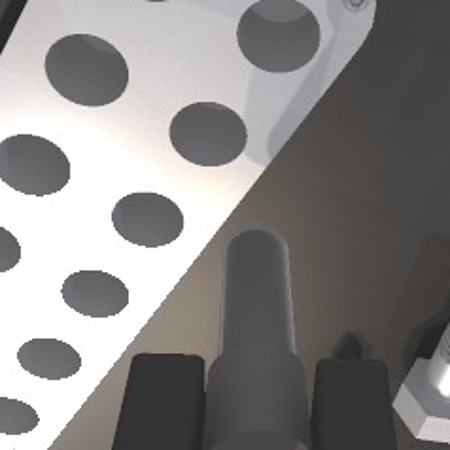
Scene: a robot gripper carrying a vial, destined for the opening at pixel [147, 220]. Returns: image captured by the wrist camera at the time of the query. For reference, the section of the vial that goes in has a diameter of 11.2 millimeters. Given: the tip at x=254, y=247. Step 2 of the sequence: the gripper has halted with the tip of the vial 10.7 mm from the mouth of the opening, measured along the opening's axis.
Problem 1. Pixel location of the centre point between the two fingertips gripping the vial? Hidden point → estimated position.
x=258, y=423
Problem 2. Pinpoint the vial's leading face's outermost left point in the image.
x=225, y=244
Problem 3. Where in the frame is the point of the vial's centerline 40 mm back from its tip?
x=257, y=441
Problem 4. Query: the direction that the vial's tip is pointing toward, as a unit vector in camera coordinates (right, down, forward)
[-0.09, -0.49, 0.87]
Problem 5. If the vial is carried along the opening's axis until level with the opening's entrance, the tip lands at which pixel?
x=257, y=208
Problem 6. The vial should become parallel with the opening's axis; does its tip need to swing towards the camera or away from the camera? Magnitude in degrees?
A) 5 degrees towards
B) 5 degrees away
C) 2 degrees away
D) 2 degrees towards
A
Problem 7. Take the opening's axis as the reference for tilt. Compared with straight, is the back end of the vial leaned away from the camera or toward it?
Toward the camera
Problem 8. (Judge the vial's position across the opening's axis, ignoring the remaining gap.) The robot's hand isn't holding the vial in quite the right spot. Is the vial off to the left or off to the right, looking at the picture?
It's off to the right.
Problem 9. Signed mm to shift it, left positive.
19.1 mm
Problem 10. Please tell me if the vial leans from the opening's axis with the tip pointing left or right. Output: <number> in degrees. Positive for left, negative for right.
+2
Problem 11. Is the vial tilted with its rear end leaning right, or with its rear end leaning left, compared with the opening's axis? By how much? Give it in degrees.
Right, 2 degrees
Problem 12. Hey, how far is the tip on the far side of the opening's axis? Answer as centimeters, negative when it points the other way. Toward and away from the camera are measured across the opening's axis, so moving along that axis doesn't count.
-0.64
